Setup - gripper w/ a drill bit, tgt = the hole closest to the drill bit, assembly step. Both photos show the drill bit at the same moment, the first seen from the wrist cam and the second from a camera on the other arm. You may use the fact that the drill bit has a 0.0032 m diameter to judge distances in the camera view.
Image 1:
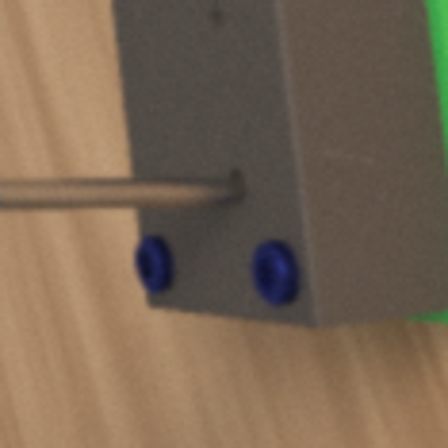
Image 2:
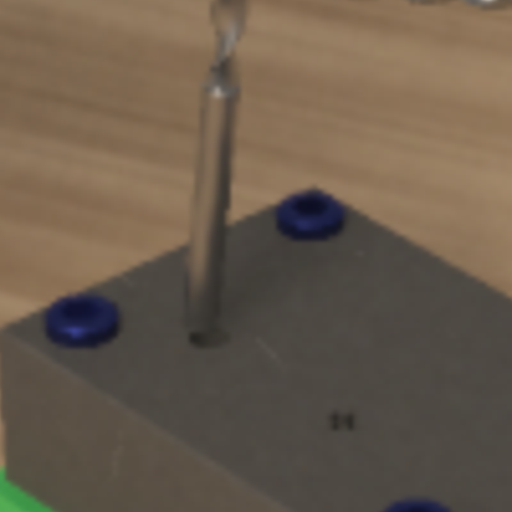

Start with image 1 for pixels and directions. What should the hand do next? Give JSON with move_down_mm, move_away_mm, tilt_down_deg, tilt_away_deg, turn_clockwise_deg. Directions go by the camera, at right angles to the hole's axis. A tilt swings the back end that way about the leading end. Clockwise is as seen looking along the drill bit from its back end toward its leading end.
{"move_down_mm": -0.5, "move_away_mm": 0.6, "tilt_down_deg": 6, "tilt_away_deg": -2, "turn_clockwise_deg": 0}
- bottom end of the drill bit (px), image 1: (228, 192)
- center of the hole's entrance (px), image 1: (237, 186)
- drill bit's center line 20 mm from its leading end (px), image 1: (52, 194)
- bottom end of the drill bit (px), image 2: (199, 325)
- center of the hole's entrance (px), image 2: (209, 338)
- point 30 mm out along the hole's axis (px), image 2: (200, 55)
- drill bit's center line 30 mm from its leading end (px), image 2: (225, 50)
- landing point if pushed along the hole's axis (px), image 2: (200, 338)
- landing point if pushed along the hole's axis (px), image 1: (240, 191)
